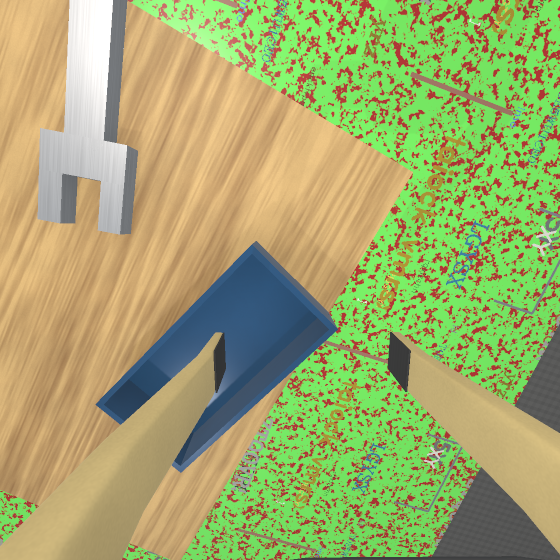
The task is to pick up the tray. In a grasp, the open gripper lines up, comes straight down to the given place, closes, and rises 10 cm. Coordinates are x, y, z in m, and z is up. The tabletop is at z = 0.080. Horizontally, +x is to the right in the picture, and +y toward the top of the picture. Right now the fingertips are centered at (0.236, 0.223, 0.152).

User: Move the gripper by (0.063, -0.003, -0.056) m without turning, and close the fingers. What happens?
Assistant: A finger hits the tray on the way in.
